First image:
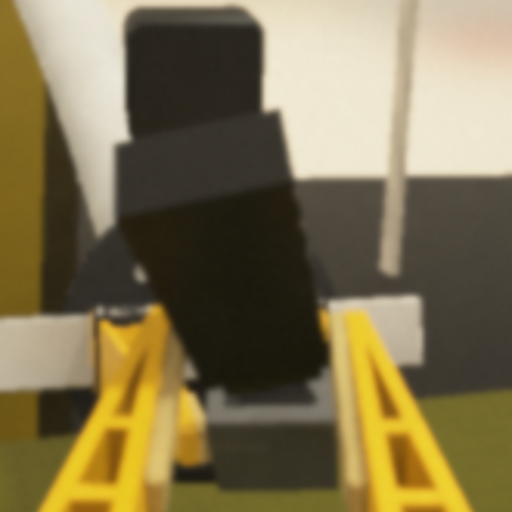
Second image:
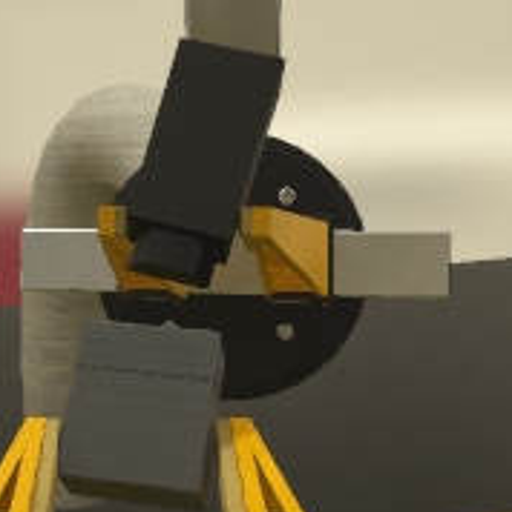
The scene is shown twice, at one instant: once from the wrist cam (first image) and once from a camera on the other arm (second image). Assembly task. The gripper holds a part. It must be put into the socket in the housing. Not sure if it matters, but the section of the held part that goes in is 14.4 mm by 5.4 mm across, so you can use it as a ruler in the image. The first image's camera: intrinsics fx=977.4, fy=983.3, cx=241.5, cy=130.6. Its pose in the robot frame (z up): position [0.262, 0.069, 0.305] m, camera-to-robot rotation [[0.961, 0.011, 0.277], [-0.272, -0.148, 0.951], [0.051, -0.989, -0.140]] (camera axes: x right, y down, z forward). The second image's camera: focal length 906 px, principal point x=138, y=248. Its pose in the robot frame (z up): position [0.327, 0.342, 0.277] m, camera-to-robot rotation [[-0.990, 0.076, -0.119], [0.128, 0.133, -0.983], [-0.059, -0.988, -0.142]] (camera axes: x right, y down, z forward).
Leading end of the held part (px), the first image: x=272, y=372
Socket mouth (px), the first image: x=270, y=389
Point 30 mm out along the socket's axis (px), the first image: x=257, y=274
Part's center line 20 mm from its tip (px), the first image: x=244, y=291
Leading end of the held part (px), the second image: x=167, y=273
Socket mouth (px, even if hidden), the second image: x=156, y=339
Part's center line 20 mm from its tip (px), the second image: x=197, y=175
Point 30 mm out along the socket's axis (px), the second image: x=183, y=177
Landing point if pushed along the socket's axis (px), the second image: x=154, y=352
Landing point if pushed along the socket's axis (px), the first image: x=277, y=422
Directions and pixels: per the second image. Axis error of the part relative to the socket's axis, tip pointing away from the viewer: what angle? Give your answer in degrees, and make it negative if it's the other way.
+1
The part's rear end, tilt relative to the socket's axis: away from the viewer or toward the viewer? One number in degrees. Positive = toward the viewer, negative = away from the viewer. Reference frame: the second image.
+1
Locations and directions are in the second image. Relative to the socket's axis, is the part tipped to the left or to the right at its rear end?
Right
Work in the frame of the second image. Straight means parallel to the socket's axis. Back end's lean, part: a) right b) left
a
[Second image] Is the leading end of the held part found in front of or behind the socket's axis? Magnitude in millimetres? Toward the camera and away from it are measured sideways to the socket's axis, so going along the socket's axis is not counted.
Behind, 5.8 mm
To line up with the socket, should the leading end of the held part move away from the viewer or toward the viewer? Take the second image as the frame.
Toward
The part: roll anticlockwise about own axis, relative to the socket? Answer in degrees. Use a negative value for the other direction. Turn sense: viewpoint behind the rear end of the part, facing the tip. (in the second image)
+6
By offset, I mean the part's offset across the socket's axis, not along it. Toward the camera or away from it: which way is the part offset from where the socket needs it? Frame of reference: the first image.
Toward
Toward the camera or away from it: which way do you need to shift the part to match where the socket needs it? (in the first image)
Away
